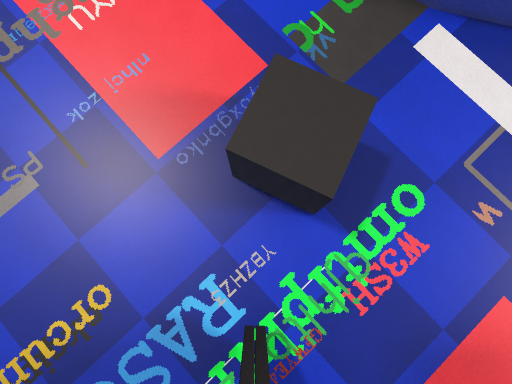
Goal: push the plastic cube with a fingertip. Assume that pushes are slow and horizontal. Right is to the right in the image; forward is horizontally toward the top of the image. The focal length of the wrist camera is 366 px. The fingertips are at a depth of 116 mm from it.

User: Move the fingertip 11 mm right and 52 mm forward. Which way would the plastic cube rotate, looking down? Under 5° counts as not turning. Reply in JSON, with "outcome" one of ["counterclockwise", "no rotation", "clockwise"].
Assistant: {"outcome": "no rotation"}

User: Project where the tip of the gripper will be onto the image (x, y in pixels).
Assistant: [287, 179]

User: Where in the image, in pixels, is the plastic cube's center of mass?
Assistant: [296, 141]

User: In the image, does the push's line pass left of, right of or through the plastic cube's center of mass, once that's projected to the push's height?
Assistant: Through it
